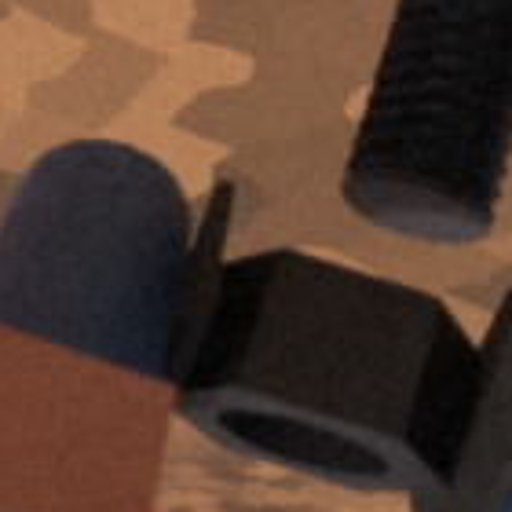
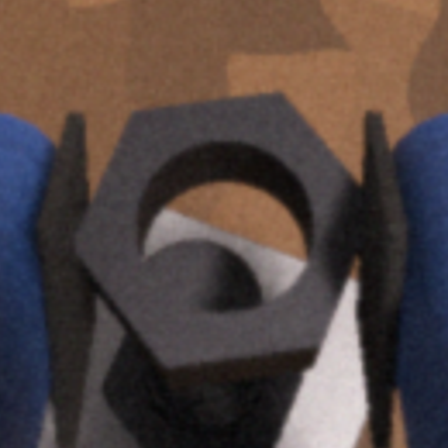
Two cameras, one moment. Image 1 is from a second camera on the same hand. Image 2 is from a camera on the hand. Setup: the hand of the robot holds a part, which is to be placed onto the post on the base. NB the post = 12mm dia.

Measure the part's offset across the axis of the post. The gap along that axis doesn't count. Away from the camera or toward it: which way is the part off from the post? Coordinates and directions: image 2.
away
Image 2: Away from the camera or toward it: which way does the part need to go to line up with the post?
toward
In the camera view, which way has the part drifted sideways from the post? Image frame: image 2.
To the right
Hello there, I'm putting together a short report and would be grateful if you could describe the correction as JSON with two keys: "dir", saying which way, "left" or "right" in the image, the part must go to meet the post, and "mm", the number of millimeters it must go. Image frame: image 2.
{"dir": "left", "mm": 2.7}
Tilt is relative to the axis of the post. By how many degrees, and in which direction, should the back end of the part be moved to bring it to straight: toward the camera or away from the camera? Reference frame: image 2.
2°, away from the camera
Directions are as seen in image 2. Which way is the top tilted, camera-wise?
Toward the camera.
